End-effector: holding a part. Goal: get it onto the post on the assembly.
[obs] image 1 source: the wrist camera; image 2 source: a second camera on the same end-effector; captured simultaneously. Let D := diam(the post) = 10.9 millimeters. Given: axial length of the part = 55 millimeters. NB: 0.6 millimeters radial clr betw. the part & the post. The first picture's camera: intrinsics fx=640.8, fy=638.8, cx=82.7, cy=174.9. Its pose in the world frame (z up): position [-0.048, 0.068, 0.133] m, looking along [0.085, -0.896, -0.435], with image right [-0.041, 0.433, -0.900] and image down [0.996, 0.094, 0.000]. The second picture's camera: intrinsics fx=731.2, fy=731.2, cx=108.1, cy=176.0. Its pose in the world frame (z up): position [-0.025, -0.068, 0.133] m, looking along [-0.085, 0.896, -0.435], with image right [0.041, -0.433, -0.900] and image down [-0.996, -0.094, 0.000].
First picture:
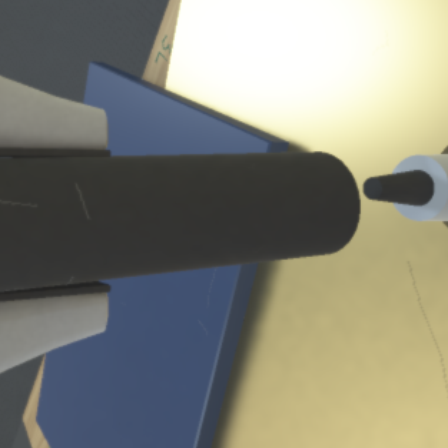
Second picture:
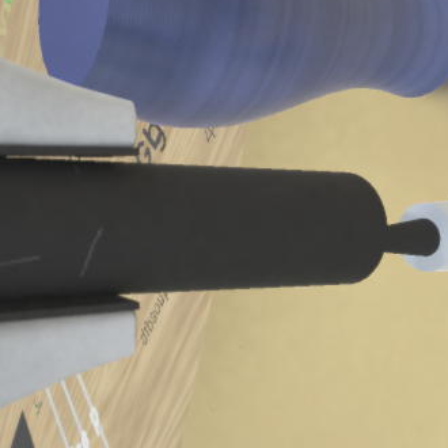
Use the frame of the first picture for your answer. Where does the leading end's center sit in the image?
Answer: (320, 202)

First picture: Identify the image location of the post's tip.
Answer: (372, 188)

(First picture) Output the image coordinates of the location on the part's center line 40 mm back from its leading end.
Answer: (55, 220)

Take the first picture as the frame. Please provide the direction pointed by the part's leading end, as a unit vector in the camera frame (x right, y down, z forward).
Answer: [0.91, -0.03, 0.42]

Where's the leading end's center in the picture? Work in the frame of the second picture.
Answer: (345, 227)

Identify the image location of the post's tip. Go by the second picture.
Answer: (374, 239)

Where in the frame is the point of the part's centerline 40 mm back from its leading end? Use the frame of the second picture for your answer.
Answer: (59, 227)

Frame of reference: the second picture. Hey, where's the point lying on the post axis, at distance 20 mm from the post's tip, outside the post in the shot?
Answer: (255, 245)

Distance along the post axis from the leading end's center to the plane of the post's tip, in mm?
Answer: 7 mm

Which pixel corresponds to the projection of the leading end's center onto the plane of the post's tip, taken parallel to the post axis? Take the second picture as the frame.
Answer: (387, 226)

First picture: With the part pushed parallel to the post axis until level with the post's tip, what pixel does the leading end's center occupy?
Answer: (358, 202)

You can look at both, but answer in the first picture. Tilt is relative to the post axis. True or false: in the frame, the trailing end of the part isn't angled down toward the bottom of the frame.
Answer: False

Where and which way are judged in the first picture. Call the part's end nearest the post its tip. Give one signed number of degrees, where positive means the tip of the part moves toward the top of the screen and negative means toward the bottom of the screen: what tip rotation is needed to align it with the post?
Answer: -2

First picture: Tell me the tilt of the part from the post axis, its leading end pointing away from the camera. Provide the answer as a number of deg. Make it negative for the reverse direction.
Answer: -1

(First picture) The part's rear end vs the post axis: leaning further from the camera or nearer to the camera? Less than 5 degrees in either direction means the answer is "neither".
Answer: neither

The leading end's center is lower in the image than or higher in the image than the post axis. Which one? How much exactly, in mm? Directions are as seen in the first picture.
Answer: lower, 2 mm

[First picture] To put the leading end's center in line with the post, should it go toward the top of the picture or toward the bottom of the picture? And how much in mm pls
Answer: up, 2 mm

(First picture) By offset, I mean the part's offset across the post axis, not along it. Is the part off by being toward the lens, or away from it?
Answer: Away from the lens, 2 mm.

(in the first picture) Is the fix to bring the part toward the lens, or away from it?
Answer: Toward the lens, 2 mm.

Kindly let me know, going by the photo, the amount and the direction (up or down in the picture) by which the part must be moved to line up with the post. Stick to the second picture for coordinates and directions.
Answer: Down, 2 mm
